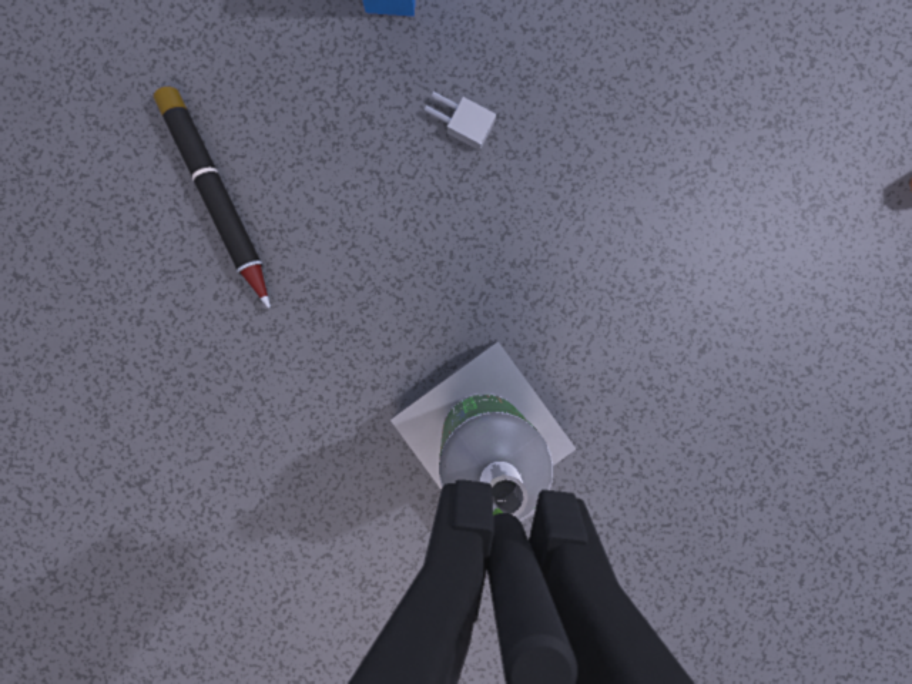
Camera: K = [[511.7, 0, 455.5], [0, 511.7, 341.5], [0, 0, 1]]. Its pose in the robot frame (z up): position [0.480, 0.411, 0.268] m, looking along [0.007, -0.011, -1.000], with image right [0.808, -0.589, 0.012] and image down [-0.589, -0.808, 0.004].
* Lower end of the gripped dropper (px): (496, 510)
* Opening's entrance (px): (505, 497)
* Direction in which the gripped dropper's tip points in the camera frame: [-0.01, -0.01, 1.00]
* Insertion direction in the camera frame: [-0.01, 0.00, 1.00]
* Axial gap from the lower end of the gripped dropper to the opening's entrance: 11 mm
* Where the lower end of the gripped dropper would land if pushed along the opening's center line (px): (493, 497)

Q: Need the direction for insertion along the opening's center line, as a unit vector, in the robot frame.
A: [0.00, 0.00, -1.00]

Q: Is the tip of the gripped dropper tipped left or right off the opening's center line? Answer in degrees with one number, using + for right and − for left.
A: 0

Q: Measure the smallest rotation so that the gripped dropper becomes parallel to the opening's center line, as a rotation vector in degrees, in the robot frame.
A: [0, 0, 0]

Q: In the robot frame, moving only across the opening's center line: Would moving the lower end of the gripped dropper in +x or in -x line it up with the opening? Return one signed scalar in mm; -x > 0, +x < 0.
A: -3

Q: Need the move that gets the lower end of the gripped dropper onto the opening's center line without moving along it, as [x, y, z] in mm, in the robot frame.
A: [3.0, -2.1, 0.0]
